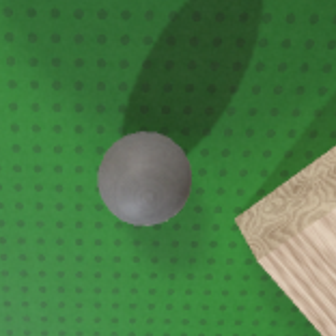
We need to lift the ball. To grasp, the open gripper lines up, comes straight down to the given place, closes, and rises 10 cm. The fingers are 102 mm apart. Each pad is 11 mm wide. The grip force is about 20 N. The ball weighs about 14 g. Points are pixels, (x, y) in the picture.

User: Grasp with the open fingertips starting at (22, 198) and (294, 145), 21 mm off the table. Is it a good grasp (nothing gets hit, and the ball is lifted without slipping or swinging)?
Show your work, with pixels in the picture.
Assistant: Way in: clear.
The fingers overlap it by 15 mm from their tips.
Width at the pads: 34 mm
Once gripped, the pads press on it about 10° from head-on.
Weight: about 14 g
Center of mass: (144, 179), 3 mm horizontally from the middle of where it's gripped
The pads can hold that.
Answer: Yes.
